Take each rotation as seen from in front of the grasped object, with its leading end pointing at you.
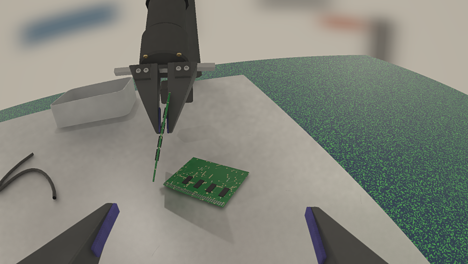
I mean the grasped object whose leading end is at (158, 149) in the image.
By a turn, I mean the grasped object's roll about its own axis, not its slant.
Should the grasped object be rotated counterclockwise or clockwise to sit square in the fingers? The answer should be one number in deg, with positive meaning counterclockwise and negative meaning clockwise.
16

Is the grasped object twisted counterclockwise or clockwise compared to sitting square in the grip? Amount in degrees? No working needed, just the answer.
16 degrees clockwise
